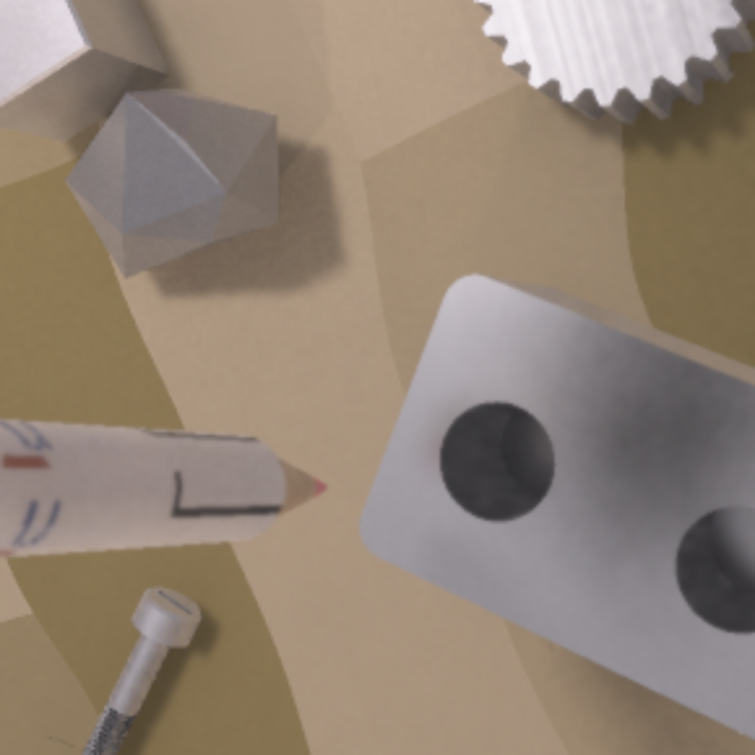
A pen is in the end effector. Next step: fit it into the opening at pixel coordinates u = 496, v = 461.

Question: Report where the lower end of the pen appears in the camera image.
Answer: [322, 487]
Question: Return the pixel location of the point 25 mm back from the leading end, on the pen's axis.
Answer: [201, 487]
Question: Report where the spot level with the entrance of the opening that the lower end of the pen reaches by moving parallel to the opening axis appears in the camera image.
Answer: [384, 473]
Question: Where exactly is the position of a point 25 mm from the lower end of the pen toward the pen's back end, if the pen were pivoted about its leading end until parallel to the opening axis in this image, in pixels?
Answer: [218, 511]
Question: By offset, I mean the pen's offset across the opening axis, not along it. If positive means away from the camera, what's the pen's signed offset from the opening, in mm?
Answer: +14.2 mm
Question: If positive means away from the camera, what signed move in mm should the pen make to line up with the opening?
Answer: -14.2 mm
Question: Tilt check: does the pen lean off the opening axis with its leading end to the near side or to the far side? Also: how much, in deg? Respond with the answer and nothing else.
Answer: near side, 3°
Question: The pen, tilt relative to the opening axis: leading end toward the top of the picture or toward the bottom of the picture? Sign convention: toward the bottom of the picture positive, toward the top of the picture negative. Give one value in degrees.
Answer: 6
